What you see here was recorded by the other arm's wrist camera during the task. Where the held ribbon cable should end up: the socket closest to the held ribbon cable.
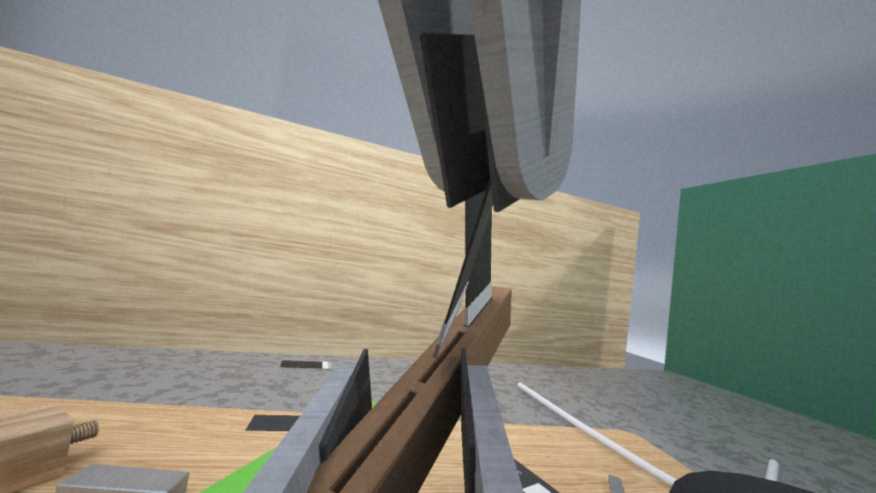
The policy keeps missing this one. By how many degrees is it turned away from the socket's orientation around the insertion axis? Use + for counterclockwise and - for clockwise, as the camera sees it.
10°

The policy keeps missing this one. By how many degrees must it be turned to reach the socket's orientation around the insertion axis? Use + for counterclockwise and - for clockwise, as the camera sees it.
-10°

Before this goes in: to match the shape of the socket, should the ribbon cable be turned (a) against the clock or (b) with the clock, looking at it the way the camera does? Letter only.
b

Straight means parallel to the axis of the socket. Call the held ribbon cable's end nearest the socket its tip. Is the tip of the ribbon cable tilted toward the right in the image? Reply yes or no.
no

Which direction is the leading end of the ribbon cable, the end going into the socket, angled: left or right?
left

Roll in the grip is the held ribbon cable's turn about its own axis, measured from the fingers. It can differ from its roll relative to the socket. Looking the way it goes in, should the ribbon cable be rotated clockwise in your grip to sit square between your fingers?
Yes

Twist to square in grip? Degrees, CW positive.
+27°

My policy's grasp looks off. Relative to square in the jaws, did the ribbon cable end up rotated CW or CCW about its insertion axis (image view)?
CCW

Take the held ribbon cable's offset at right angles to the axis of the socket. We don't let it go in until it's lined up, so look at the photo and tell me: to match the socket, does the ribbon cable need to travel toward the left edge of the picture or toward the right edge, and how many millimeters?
Toward the left edge, 1 mm

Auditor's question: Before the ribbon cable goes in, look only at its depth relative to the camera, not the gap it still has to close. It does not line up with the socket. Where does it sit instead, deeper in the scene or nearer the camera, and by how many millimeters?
Deeper in the scene, 3 mm

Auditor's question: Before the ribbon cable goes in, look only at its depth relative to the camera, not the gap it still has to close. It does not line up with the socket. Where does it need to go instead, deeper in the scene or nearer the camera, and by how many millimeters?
Nearer the camera, 3 mm

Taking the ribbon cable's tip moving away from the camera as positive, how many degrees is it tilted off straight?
8°

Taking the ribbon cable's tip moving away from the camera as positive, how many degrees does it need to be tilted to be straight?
-8°

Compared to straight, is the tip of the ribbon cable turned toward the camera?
No
